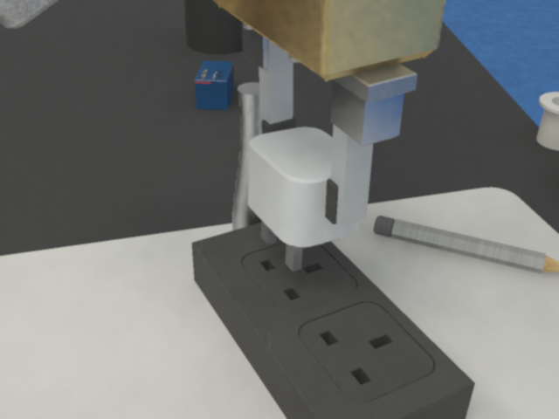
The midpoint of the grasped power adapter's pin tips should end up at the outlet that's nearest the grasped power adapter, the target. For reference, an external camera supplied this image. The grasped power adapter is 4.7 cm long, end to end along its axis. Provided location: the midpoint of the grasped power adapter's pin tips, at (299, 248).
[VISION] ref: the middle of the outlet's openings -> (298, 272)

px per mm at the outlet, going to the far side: 1.4
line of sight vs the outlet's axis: 51°
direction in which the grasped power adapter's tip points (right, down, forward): [-0.04, 0.86, 0.51]
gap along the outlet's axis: 12.0 mm
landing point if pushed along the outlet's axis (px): (298, 269)
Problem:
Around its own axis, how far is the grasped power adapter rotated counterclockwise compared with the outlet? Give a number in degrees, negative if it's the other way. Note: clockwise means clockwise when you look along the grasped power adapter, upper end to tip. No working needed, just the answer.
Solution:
0
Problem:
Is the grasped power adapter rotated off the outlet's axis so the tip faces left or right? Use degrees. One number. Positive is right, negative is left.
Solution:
-1
